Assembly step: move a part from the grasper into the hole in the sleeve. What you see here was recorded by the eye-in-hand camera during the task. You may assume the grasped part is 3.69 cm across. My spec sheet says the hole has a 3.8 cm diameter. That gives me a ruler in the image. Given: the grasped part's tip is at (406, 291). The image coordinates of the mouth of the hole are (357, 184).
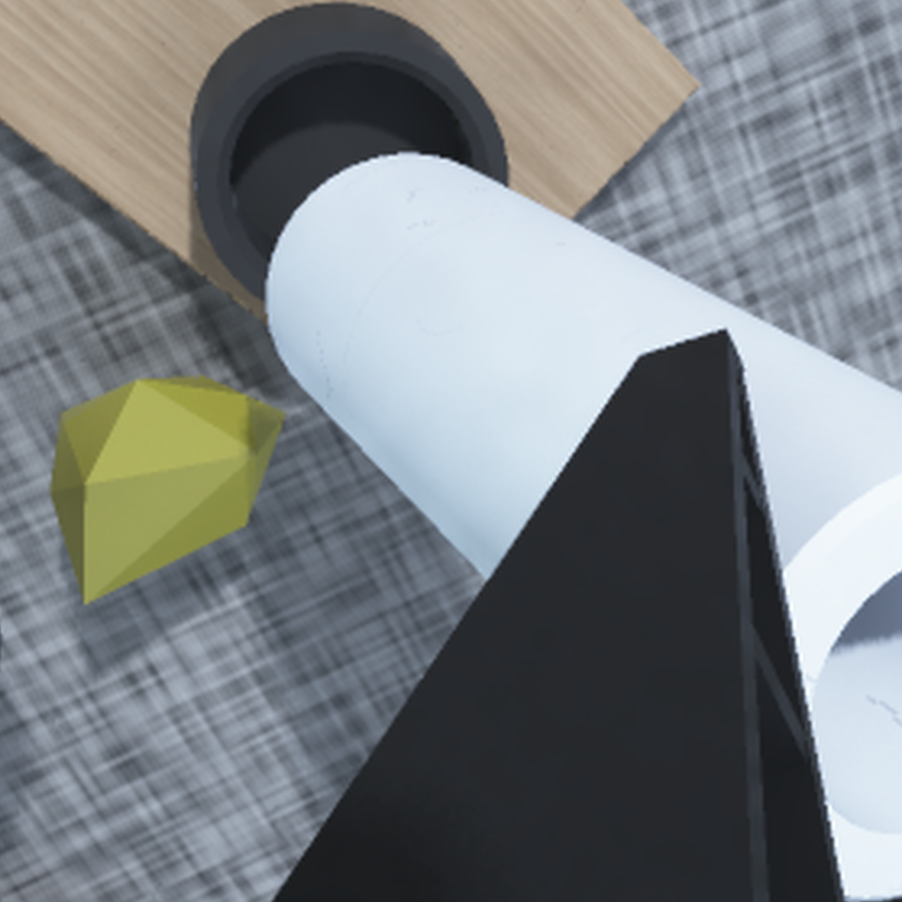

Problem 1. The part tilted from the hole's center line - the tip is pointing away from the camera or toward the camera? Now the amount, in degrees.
away, 1°

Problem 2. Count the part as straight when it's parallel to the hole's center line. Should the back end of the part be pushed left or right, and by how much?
Left, 12°

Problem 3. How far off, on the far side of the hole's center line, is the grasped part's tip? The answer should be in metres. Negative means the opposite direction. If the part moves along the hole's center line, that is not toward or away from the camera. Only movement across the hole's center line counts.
0.000
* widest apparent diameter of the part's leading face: 278 px
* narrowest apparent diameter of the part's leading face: 258 px
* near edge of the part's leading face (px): (351, 167)
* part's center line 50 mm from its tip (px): (558, 405)
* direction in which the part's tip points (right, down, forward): [-0.51, -0.31, 0.80]
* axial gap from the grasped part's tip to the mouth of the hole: 0.049 m
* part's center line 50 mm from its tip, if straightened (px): (476, 451)
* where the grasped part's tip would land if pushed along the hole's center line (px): (359, 185)
